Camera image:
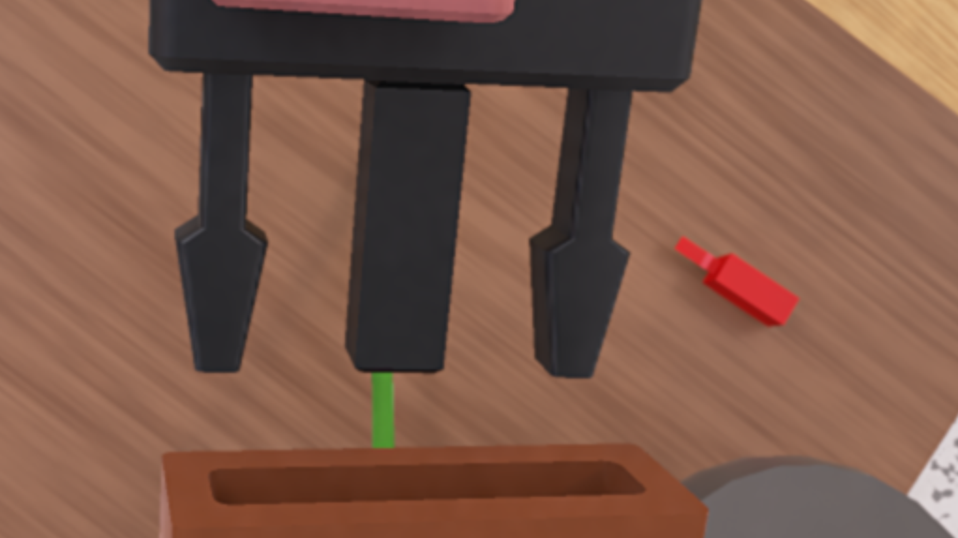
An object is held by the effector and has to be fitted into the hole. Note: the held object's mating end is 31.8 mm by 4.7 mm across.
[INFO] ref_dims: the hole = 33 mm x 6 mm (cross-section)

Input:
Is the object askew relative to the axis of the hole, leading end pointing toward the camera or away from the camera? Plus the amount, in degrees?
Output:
0°
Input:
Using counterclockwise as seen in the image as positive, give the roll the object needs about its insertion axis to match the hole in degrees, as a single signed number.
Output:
4
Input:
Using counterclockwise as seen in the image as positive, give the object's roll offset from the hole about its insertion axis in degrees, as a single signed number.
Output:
-4
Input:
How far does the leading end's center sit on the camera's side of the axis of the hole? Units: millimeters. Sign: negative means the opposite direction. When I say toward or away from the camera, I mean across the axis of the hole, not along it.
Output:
+1.3
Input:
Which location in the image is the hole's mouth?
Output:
[428, 481]
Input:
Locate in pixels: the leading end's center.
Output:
[392, 364]
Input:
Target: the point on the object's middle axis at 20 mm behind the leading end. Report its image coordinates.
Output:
[416, 83]
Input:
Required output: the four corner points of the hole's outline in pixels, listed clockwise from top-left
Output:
[206, 468], [616, 460], [652, 494], [214, 505]
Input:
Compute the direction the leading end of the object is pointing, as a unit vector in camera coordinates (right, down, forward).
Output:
[-0.05, 0.96, 0.29]
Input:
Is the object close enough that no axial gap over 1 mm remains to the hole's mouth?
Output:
No
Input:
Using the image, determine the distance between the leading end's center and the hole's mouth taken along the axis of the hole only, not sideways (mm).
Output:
9.5 mm
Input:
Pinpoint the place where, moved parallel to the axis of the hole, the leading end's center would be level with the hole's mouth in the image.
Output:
[382, 483]
